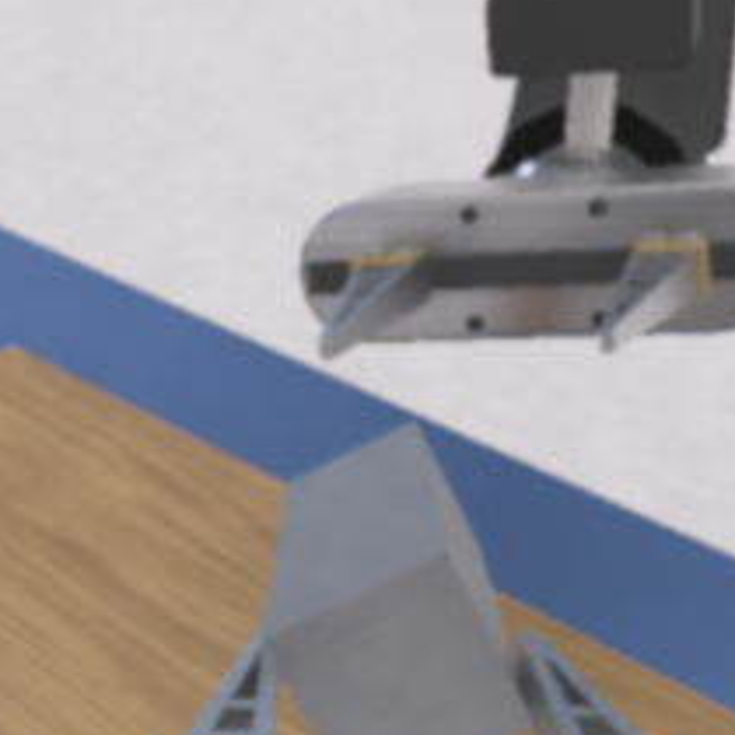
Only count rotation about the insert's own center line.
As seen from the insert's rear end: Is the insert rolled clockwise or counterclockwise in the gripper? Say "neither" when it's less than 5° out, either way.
counterclockwise

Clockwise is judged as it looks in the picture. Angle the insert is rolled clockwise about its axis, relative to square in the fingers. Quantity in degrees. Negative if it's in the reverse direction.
-28

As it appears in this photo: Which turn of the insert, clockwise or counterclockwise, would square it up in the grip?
clockwise

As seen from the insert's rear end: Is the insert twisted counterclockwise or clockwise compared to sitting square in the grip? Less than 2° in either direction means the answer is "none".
counterclockwise
